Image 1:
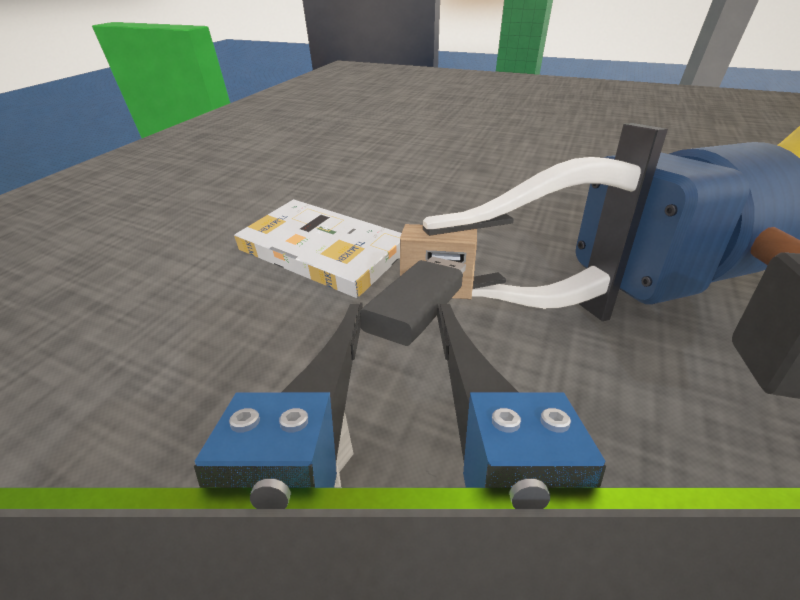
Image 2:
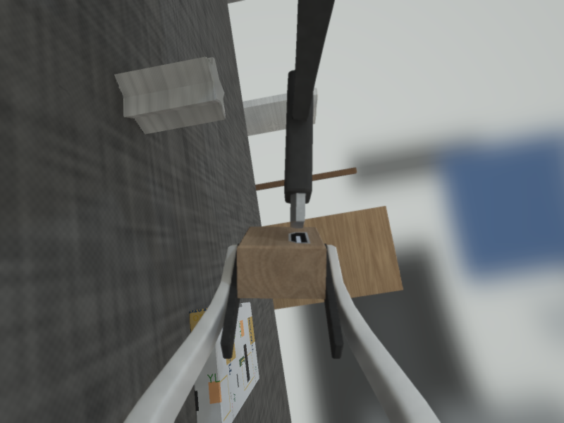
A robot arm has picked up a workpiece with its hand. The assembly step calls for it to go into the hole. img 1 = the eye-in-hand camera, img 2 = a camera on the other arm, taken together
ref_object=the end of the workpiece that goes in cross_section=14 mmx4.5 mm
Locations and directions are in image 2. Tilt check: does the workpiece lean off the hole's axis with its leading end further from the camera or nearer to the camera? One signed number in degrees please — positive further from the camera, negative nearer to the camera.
-20
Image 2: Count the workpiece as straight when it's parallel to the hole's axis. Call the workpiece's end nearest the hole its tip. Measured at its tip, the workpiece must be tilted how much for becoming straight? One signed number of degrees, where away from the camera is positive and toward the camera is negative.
+20°
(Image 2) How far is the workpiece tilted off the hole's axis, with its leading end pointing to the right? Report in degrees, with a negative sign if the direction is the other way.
0
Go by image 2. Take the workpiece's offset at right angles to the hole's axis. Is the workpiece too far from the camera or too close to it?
Too close to the camera, by 2 mm.
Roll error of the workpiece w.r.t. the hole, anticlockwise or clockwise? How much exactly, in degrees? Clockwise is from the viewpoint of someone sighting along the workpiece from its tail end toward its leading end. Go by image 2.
1° clockwise
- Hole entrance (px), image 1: (445, 258)
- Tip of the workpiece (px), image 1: (448, 265)
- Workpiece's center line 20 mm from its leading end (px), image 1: (426, 286)
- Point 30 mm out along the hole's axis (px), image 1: (440, 296)
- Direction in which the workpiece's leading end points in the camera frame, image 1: [0.48, -0.44, 0.76]
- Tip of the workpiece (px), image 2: (296, 225)
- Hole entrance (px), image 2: (298, 237)
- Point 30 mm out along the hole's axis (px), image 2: (299, 143)
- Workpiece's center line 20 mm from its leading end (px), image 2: (298, 165)
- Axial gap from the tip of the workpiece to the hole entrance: 4 mm
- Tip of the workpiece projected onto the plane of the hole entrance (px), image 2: (296, 238)
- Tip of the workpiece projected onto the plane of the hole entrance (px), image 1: (449, 260)
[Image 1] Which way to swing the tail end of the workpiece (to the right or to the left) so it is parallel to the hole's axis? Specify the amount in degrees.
20° right
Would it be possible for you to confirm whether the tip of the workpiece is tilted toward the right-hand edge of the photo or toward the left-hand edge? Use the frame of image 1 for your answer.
It is tilted toward the right-hand edge.
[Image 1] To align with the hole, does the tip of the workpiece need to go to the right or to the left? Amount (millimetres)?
2 mm left
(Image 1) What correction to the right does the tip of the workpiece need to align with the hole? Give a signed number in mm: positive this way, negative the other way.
-2
